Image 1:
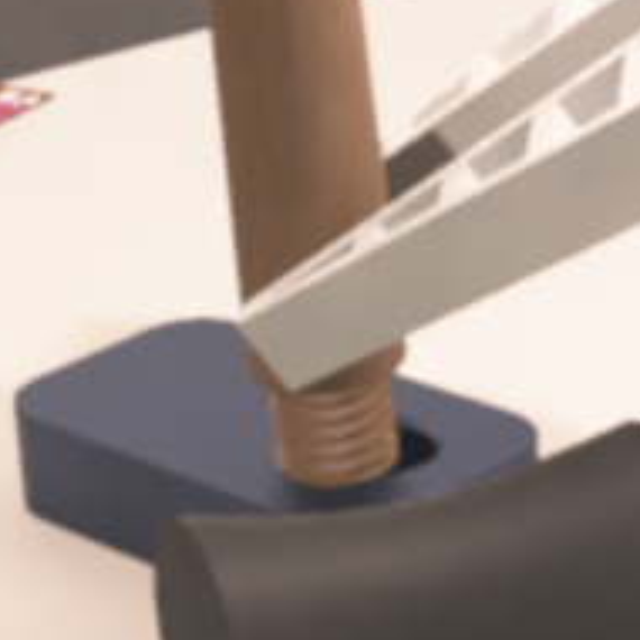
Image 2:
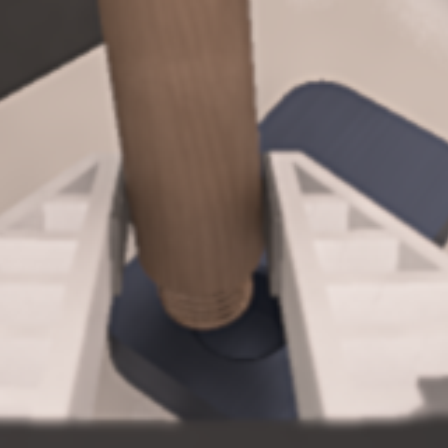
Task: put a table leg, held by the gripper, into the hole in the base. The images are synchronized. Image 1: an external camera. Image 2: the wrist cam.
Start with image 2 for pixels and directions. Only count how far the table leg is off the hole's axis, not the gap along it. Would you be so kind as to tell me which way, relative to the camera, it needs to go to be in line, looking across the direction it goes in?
Toward the camera

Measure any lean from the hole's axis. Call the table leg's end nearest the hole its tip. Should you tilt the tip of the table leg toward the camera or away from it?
away

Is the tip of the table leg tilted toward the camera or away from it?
toward

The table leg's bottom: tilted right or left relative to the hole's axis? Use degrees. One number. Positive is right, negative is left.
4
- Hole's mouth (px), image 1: [370, 444]
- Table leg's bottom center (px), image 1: [338, 461]
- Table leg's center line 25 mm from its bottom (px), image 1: [318, 289]
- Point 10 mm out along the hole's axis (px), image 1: [366, 375]
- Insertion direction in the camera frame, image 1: [0.12, 0.91, 0.41]
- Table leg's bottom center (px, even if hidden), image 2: [205, 291]
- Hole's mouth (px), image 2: [243, 310]
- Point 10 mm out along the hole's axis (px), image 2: [245, 280]
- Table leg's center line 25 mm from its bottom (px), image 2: [195, 204]
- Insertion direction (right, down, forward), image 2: [0.00, 0.67, 0.74]
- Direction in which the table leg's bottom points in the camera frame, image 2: [0.06, 0.70, 0.71]
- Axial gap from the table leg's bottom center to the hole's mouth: 0.001 m
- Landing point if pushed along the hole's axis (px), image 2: [205, 293]
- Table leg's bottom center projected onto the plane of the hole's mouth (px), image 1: [339, 465]
